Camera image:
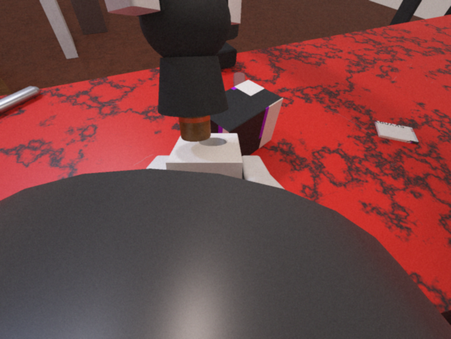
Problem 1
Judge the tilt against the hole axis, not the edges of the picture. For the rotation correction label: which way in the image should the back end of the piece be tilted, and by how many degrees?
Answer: Right, 1.6°

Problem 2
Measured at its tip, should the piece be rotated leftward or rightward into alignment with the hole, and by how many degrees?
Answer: Leftward, 1.6°

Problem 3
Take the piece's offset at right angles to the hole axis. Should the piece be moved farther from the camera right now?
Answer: Yes

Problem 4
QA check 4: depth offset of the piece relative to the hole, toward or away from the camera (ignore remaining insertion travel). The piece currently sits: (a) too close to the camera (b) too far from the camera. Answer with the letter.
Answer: a

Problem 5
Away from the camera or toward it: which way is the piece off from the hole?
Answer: toward

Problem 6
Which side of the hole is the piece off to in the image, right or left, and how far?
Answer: Left, 8 mm

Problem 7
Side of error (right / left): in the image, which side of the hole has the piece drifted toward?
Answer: Left

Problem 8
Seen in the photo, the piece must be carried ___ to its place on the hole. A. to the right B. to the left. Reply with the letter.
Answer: A
